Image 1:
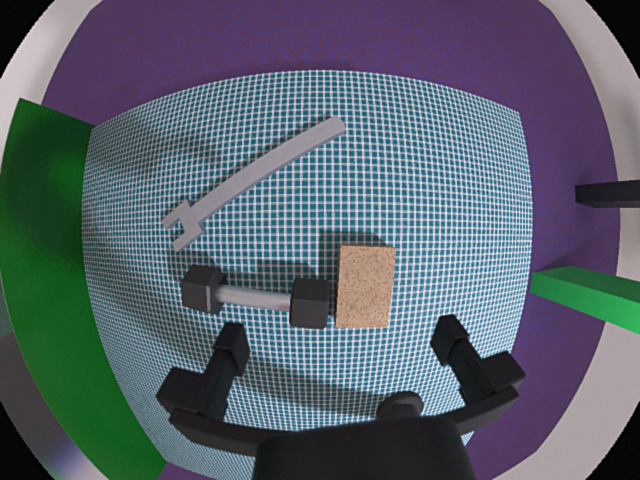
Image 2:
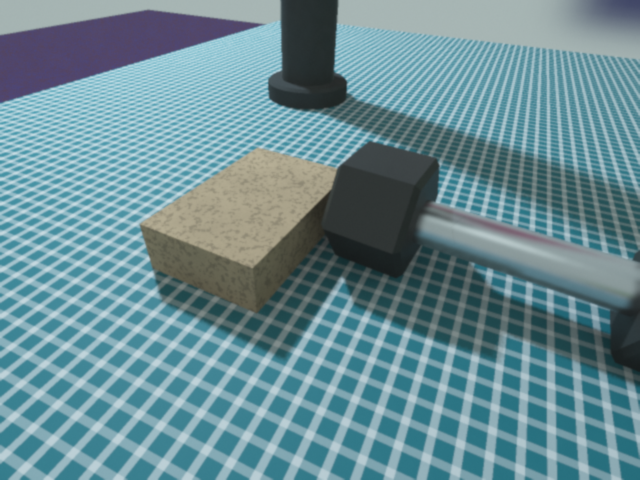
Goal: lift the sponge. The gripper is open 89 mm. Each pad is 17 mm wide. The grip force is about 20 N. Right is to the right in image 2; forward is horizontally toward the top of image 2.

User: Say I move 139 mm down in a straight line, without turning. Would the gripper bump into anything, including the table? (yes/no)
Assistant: no
